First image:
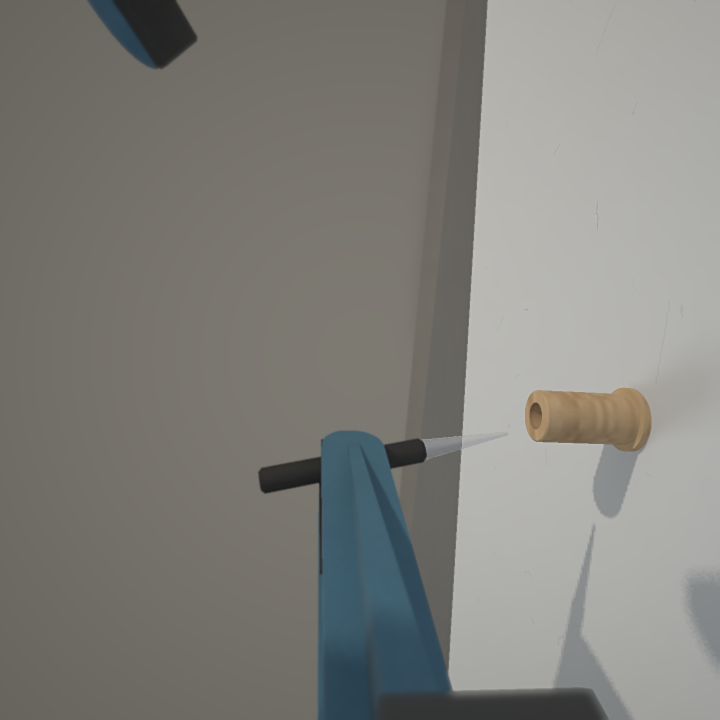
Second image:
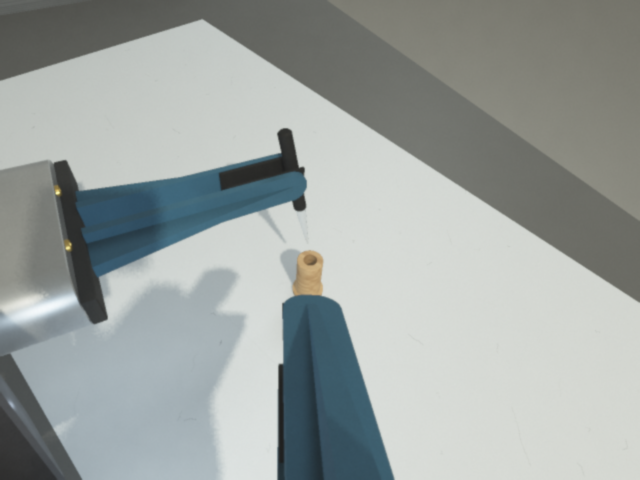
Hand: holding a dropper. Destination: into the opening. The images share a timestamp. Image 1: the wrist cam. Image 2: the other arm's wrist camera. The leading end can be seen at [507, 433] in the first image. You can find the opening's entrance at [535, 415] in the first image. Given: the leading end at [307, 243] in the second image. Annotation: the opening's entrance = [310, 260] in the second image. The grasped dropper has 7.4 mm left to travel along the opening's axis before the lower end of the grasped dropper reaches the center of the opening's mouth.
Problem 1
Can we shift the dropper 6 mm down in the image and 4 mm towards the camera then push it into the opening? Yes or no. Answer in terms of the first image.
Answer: No. That move goes the wrong way. Tilt the dropper's rear end 12° up in the image and 3° away from the camera, pivoting on its leading end. Move the dropper 6 mm up in the image and 4 mm towards the camera. Then slide it straight in.
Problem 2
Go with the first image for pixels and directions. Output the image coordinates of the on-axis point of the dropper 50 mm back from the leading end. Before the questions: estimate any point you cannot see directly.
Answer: [353, 463]
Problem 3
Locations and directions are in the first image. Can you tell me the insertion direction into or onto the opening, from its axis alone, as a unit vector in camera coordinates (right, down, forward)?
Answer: [0.99, 0.05, 0.11]
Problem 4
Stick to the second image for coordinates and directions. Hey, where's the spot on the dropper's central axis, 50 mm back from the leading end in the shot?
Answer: [293, 176]
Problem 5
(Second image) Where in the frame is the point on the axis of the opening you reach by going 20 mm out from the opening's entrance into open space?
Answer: [312, 238]
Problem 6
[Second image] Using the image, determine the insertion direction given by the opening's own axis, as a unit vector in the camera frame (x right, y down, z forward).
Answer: [-0.07, 0.64, 0.76]
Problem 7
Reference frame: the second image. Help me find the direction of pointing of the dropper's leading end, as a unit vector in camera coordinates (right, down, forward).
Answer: [0.13, 0.70, 0.70]
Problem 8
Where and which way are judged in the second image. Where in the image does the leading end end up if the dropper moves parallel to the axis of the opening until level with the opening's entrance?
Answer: [307, 251]
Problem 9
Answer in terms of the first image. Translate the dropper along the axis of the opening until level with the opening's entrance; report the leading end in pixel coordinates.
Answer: [529, 434]
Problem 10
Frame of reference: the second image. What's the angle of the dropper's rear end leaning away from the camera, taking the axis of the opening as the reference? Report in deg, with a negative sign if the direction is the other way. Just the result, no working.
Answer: 4
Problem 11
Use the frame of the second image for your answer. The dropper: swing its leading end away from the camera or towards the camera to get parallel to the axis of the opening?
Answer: Away
